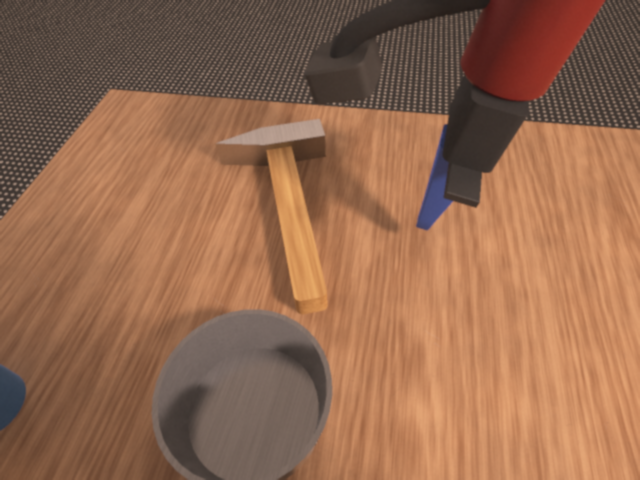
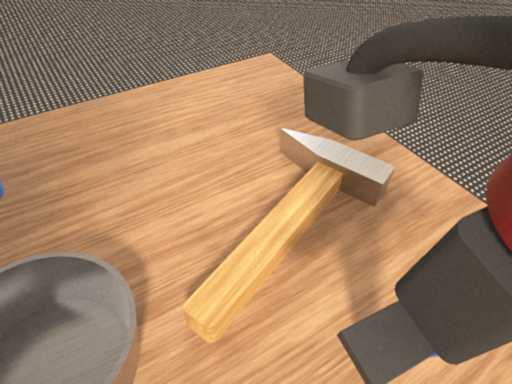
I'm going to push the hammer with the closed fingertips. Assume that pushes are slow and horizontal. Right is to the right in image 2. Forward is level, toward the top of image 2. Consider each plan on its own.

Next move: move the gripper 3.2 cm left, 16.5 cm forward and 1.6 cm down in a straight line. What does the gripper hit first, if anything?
The hammer

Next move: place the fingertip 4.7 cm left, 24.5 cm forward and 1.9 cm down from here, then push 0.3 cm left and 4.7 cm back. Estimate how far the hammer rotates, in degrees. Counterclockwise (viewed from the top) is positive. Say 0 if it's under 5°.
24

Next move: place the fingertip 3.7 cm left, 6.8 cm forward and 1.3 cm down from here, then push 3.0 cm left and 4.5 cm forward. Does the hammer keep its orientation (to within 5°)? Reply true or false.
false

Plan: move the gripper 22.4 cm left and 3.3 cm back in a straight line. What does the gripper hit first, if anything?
The pan

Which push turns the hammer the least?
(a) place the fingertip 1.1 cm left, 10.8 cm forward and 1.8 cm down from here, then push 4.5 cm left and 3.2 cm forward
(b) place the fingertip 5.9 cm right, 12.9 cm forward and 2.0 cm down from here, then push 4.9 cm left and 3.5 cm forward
(b)

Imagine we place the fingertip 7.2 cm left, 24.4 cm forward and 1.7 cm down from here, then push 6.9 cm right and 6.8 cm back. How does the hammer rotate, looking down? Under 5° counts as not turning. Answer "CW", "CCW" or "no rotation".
no rotation
